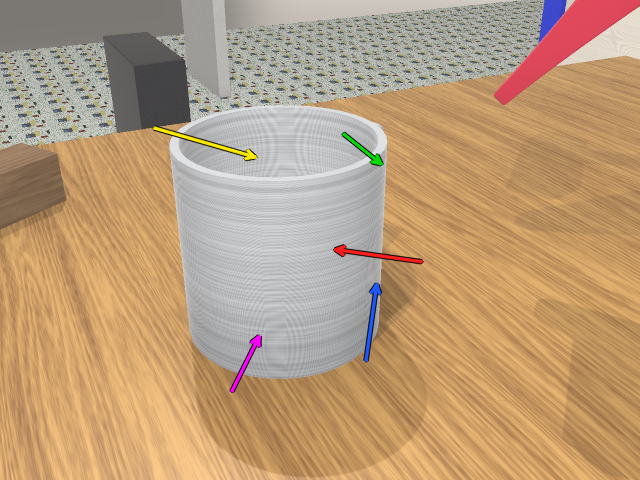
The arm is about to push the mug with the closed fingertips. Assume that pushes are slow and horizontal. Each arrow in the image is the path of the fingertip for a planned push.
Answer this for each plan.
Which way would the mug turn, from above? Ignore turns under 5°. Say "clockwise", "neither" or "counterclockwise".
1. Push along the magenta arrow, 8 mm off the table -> neither
